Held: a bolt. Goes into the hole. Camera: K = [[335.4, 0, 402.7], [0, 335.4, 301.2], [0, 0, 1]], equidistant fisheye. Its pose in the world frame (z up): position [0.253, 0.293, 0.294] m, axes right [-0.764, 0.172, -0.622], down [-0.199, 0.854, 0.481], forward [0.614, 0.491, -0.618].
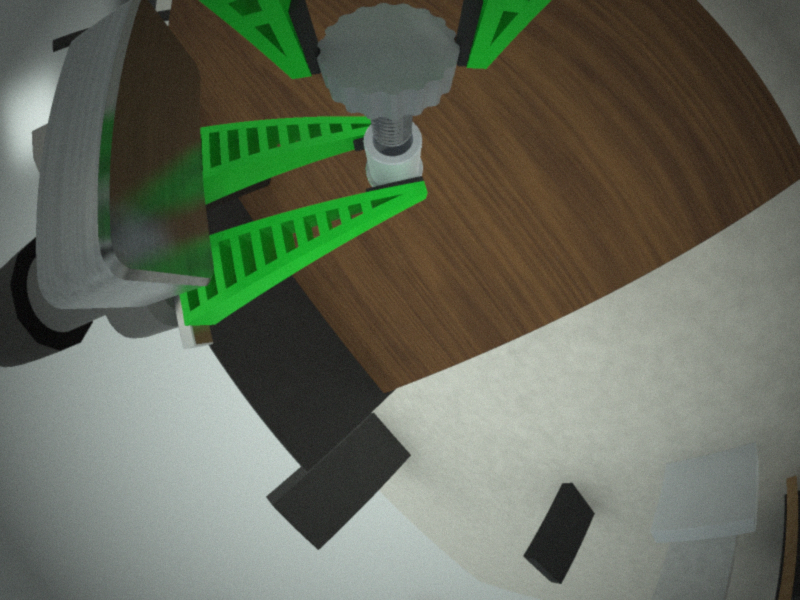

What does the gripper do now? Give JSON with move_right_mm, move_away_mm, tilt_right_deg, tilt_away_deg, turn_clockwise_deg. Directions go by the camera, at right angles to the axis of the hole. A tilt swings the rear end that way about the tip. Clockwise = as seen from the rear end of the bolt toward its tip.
{"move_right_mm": 0.0, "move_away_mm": -1.6, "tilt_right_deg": 0, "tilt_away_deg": 0, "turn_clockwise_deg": 0}
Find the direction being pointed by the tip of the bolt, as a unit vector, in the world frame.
[0.61, 0.51, -0.60]
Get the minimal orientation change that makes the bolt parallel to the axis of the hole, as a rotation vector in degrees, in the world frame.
[0, 0, 0]
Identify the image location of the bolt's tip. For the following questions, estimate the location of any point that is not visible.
(392, 130)
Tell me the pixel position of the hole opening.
(392, 138)
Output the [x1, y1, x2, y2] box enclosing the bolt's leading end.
[372, 115, 411, 147]
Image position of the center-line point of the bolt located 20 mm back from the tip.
(390, 91)
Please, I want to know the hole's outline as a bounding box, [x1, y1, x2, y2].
[372, 122, 413, 156]
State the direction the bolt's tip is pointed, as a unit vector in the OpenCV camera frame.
[0.00, 0.03, 1.00]
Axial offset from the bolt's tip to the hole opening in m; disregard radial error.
0.0021 m
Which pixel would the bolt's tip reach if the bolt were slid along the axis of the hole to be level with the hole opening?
(392, 134)
